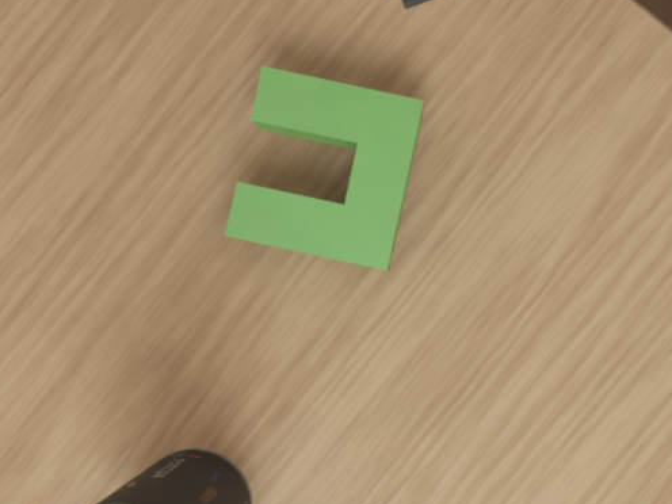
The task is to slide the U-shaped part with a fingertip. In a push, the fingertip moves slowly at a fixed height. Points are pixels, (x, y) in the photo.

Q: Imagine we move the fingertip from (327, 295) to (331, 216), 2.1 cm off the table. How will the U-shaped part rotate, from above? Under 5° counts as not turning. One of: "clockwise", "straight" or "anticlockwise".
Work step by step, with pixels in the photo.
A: In the photo, it goes mostly up.
The center of mass is at (335, 173).
The push's line passes through the center of mass.
Pushing up, through the center of mass, slides it with almost no turn.
Answer: straight
